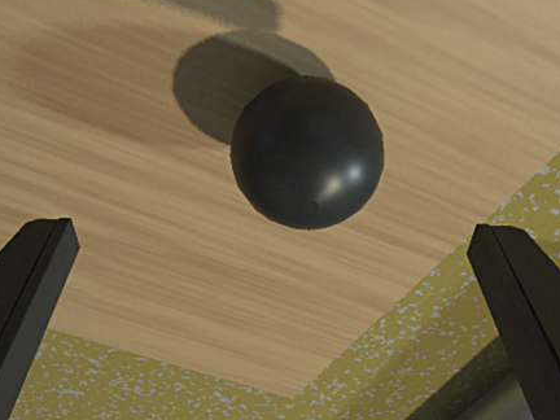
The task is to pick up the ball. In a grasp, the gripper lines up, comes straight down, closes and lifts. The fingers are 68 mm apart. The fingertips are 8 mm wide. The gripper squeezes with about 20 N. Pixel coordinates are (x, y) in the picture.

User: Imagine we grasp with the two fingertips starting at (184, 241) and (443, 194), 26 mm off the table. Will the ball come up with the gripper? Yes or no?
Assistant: No
